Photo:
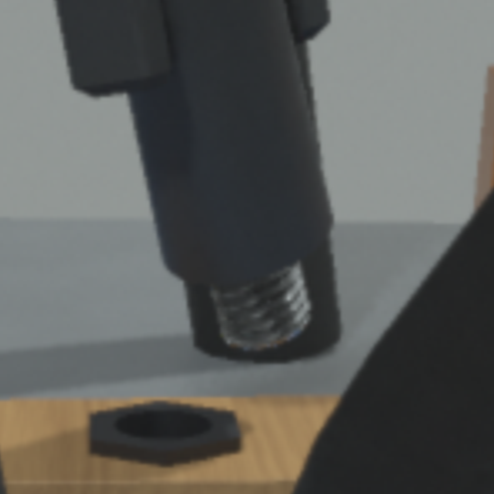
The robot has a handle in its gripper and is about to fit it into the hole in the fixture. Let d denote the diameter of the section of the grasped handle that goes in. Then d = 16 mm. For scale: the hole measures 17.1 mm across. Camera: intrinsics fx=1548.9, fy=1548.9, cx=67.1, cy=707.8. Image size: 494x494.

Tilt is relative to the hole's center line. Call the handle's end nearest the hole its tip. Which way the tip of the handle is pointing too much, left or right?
It points too much to the right.

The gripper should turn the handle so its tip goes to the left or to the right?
So the tip goes to the left.

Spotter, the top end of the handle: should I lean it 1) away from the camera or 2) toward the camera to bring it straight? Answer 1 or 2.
1

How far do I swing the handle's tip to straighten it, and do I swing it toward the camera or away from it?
18°, toward the camera

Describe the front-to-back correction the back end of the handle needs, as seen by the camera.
Leaning away from the camera

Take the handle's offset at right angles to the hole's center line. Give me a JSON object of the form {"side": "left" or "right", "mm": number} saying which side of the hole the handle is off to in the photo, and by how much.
{"side": "right", "mm": 17.4}

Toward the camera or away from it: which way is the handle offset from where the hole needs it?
Away

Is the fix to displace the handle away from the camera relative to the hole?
No
